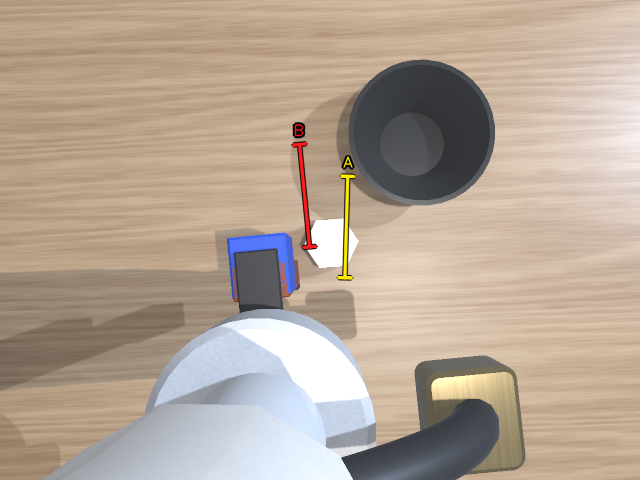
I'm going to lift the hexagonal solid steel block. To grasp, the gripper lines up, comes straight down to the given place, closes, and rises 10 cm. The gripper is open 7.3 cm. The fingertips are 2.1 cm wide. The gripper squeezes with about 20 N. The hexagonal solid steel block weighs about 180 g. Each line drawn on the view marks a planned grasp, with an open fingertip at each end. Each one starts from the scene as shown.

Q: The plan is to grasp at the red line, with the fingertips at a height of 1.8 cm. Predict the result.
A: A finger hits the hexagonal solid steel block on the way in.

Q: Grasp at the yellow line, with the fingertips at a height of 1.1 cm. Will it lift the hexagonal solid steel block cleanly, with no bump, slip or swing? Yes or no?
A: No
